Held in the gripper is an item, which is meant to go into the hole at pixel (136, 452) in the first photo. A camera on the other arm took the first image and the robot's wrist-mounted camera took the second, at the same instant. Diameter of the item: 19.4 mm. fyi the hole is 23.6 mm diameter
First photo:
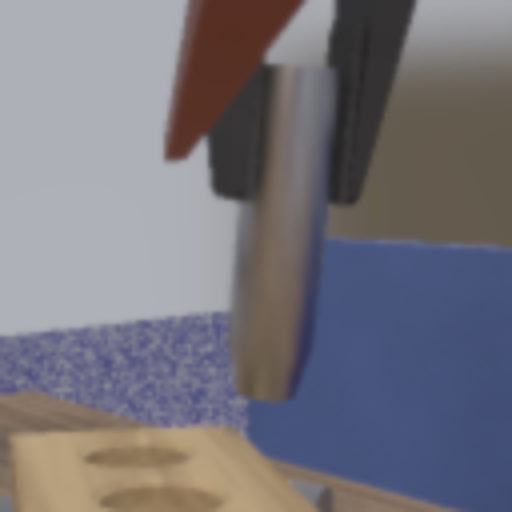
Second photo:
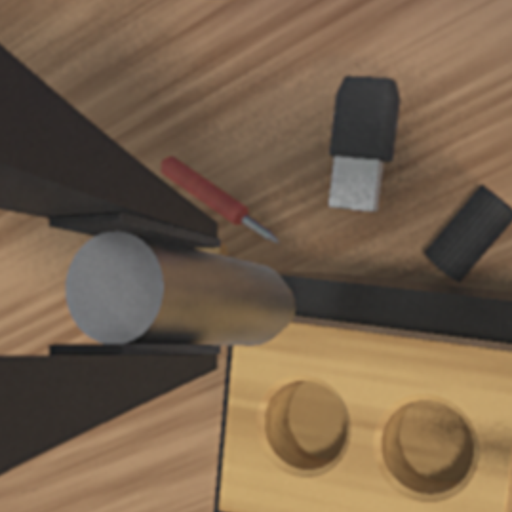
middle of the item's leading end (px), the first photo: [264, 393]
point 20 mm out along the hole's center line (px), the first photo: [135, 362]
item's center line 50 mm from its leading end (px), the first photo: [286, 169]
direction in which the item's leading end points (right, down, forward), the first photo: [-0.06, 0.97, 0.23]
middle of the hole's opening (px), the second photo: [302, 426]
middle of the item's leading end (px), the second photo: [270, 306]
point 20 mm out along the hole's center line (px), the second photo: [269, 438]
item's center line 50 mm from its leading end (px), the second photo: [172, 295]
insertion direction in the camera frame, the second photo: [0.39, -0.07, 0.92]
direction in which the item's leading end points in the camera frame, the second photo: [0.33, 0.00, 0.94]
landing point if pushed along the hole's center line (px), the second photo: [287, 306]
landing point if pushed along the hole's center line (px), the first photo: [264, 438]
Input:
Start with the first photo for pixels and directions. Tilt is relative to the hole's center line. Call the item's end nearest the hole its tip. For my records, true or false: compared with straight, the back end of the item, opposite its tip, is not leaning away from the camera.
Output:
True
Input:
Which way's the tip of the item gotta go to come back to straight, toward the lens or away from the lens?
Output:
Toward
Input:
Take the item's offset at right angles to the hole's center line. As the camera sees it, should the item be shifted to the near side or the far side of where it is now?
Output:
the near side
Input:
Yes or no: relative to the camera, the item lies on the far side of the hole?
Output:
Yes
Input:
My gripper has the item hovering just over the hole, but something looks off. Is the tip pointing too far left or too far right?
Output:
Too far left.
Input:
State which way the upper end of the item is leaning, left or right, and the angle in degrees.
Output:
Right, 5 degrees
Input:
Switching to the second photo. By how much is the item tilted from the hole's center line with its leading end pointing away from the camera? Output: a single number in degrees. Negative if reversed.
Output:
+4
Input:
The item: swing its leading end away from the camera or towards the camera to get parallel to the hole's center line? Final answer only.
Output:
towards
